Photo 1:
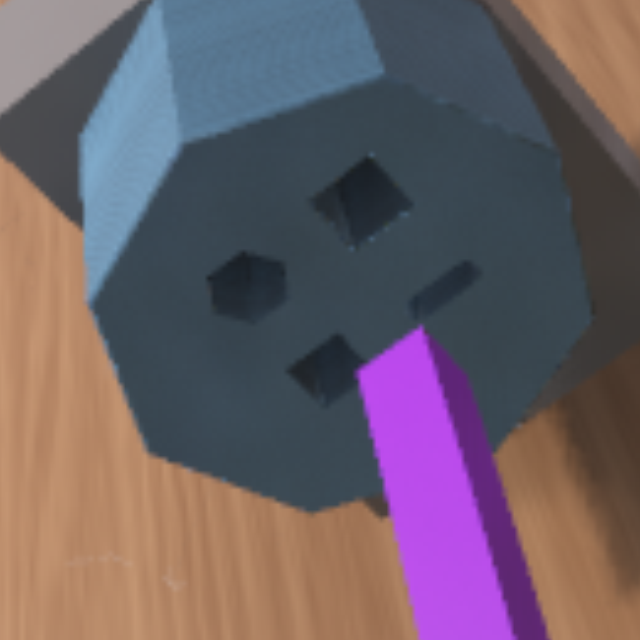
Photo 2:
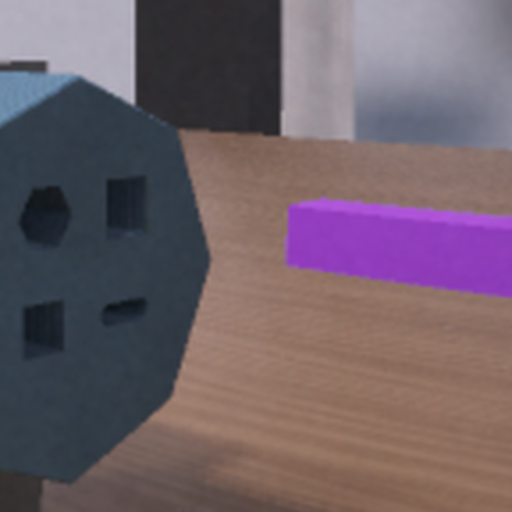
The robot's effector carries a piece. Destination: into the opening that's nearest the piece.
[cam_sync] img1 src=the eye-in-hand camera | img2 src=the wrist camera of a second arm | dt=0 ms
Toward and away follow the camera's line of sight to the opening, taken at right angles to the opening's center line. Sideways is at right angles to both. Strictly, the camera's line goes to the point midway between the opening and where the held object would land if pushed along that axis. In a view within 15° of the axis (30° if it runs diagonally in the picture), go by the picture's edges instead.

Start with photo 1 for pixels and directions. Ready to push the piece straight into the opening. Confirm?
Yes. It's lined up and straight, so push it straight in.
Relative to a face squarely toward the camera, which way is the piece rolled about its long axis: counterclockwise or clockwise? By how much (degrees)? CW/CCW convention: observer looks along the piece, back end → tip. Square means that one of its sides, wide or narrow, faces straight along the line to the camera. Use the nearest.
Counterclockwise, 22.1 degrees
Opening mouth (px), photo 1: (361, 203)
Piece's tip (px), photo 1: (411, 371)
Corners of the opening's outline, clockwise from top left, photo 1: (308, 201), (369, 155), (414, 205), (354, 250)
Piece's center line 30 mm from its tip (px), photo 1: (468, 575)
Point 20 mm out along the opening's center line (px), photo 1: (390, 300)
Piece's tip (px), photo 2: (303, 231)
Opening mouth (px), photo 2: (127, 207)
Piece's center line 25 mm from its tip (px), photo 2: (468, 251)
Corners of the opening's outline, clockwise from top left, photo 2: (107, 180), (147, 175), (146, 232), (106, 239)
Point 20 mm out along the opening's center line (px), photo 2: (229, 221)
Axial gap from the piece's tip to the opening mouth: 32.7 mm
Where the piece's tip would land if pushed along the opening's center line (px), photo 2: (127, 207)
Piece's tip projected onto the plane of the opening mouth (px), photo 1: (362, 204)
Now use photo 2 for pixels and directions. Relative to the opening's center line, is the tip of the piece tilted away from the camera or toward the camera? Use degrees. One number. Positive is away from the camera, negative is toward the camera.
-0.2
